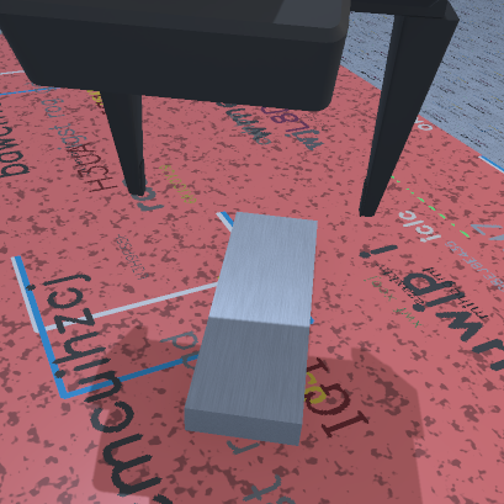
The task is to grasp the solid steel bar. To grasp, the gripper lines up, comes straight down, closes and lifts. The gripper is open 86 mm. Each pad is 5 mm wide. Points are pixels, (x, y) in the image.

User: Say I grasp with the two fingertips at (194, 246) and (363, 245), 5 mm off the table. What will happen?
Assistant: It swings in the fingers, since they grip too far from its center of mass.
